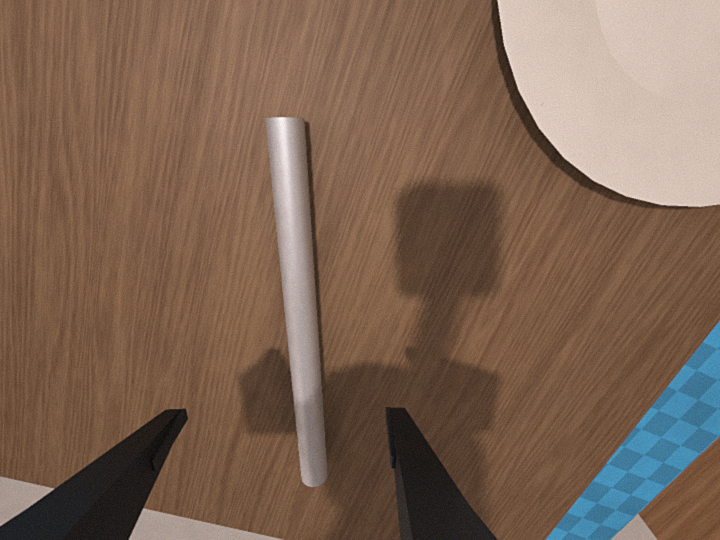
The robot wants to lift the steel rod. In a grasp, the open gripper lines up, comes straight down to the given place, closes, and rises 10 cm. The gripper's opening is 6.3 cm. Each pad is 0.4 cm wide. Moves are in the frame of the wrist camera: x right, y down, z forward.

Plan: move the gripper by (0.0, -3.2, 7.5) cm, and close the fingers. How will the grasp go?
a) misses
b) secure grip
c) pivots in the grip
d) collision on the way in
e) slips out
b

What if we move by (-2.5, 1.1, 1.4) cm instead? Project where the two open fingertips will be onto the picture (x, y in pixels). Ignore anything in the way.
(138, 427) and (314, 426)

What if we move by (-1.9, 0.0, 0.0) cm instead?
(128, 411) and (326, 410)

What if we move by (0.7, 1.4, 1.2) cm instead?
(223, 438) and (402, 437)

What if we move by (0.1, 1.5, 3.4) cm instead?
(229, 414) and (380, 413)

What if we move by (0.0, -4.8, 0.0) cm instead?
(187, 263) and (385, 262)

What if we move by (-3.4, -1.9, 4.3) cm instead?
(157, 330) and (301, 329)
